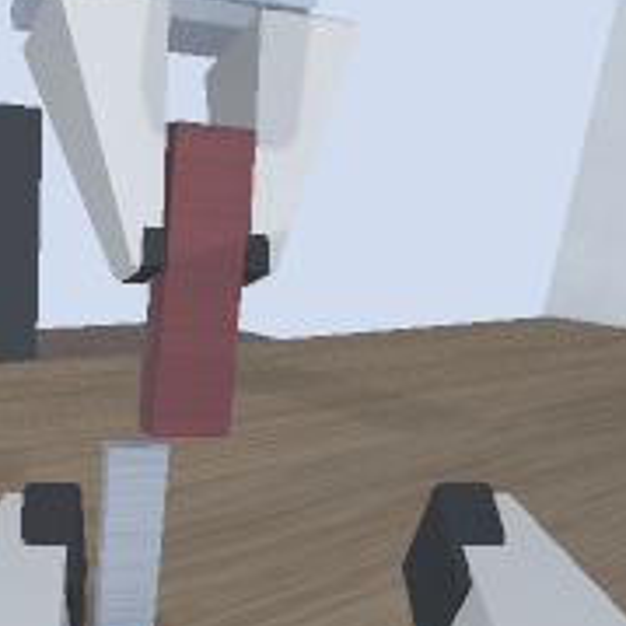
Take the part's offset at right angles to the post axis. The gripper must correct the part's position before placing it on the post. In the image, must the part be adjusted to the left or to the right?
To the left
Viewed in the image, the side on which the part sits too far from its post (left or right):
Right
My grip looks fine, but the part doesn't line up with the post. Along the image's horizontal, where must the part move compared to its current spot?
To the left of it.
